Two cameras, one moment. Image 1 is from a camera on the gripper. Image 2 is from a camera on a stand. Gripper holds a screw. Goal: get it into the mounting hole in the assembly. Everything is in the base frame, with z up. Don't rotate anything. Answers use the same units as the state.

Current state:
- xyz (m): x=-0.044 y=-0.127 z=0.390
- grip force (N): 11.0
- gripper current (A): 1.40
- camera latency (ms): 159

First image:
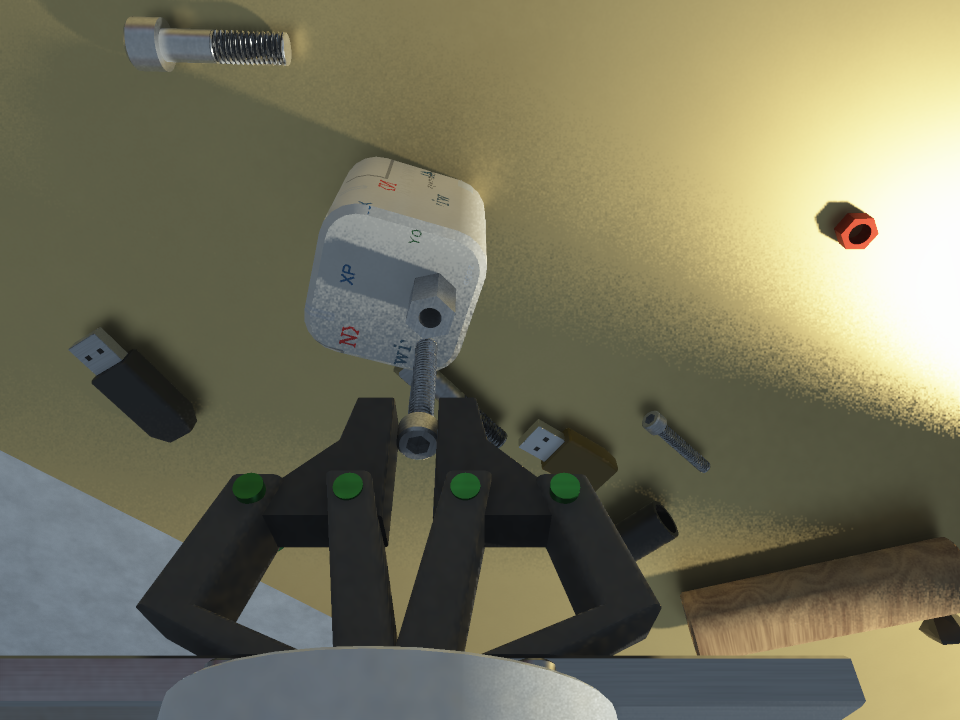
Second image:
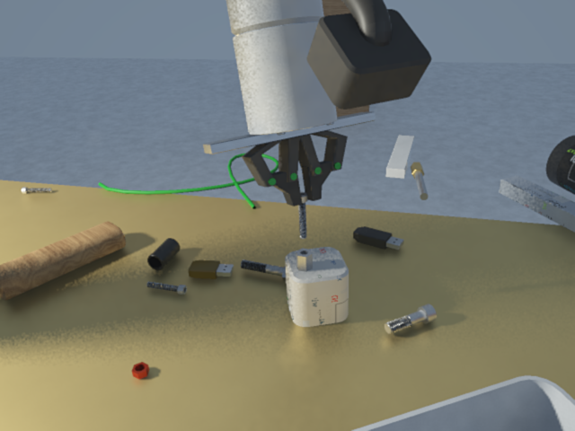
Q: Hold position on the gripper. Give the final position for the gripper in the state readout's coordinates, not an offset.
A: x=-0.044 y=-0.127 z=0.390
